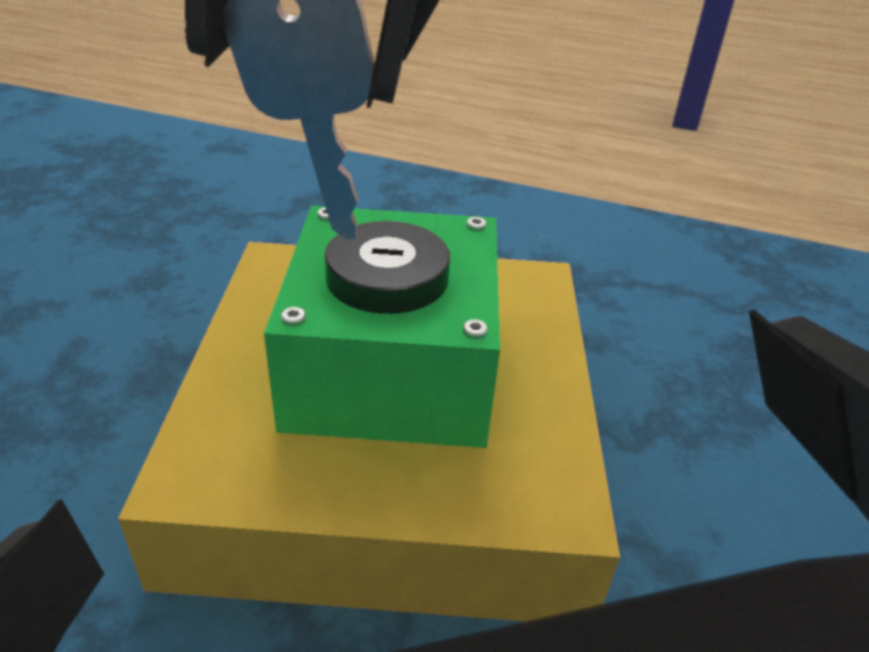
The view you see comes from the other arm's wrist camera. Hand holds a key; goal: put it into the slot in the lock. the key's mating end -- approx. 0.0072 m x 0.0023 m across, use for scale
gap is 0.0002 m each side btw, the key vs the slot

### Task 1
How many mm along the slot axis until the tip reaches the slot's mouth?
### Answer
10 mm
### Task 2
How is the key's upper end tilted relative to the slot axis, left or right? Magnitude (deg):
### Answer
left, 12 deg
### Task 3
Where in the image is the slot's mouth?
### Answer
(387, 252)
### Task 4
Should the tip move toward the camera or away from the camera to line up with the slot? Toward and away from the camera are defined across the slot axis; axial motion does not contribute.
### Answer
away
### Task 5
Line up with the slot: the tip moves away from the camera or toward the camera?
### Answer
away
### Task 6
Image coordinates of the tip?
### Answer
(351, 236)
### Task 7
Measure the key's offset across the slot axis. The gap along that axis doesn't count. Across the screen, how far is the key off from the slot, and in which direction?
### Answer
8 mm to the left
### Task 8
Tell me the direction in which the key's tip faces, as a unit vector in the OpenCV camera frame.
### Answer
[0.16, 0.75, 0.64]
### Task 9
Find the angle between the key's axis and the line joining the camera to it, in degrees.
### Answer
58 deg
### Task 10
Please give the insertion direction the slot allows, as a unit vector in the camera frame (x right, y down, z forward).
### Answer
[-0.04, 0.78, 0.62]
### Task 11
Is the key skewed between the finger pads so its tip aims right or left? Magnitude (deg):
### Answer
right, 22 deg
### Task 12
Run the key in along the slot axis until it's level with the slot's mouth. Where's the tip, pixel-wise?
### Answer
(352, 275)
